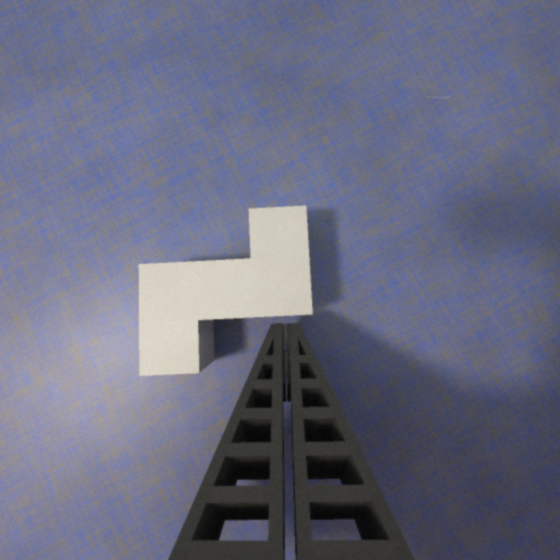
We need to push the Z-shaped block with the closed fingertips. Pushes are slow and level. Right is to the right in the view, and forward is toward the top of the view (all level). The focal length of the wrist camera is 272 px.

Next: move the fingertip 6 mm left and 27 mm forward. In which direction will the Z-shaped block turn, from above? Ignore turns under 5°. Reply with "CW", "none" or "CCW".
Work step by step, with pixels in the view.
The push goes from (285, 333) to (272, 272).
In the view, it goes mostly up.
The center of mass is at (230, 290).
The push's line passes right of the center of mass.
Pushing up, right of the center of mass, turns it counterclockwise.
Answer: CCW
